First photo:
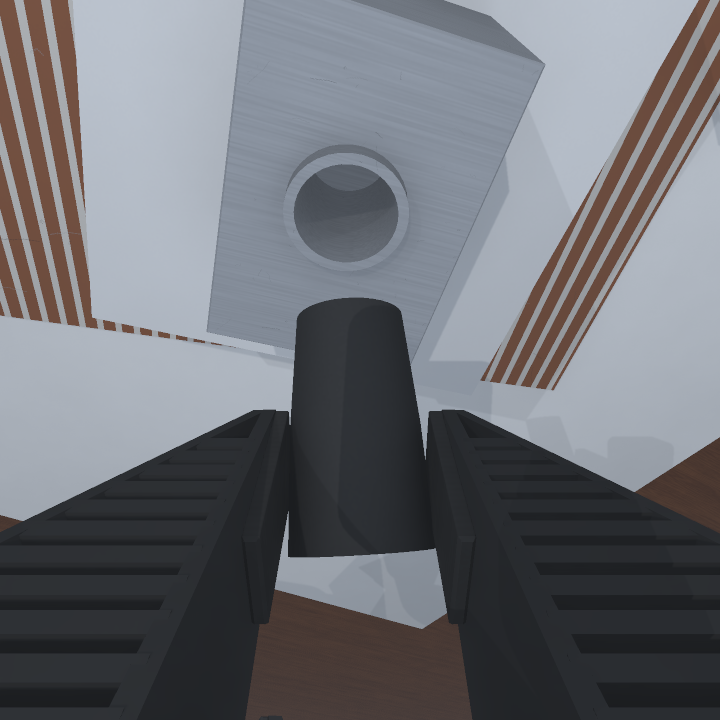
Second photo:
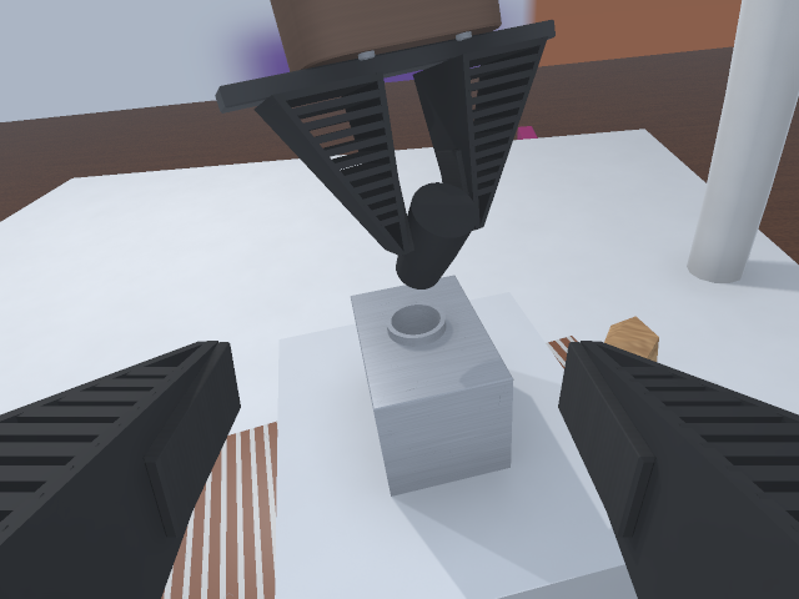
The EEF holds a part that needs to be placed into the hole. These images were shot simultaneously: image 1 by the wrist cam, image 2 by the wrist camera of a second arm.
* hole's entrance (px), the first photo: (346, 216)
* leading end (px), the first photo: (349, 319)
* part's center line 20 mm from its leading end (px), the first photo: (355, 424)
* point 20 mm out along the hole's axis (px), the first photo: (344, 262)
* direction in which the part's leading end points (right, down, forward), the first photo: [-0.06, -0.95, 0.29]
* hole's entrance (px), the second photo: (415, 319)
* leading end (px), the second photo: (418, 269)
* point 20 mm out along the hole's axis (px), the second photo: (411, 283)
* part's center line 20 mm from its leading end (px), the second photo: (429, 243)
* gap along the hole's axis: 30.1 mm
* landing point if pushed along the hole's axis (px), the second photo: (424, 325)
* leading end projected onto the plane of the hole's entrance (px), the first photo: (351, 241)
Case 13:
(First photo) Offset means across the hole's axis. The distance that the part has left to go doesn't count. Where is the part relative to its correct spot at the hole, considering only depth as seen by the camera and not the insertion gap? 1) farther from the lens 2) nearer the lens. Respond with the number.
1
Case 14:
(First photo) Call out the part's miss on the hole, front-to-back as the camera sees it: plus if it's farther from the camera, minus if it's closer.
+6.2 mm
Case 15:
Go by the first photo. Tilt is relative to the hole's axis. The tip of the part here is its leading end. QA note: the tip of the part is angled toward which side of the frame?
Left
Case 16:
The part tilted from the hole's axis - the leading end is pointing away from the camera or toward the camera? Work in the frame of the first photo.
toward
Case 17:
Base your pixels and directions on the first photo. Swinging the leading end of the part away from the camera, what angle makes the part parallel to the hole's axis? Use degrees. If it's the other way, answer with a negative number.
32
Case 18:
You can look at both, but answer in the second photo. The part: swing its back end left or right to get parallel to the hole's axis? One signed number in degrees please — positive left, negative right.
16
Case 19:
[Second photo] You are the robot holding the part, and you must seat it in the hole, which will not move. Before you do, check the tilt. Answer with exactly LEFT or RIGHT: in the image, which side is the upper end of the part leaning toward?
RIGHT
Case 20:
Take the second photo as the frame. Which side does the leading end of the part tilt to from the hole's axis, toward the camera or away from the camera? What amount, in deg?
away, 28°
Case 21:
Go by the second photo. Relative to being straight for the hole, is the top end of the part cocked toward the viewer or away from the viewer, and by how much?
Toward the viewer, 28°
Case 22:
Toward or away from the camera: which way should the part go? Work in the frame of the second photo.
Away from the camera
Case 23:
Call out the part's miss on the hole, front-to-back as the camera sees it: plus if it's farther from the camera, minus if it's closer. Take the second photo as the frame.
-5.2 mm
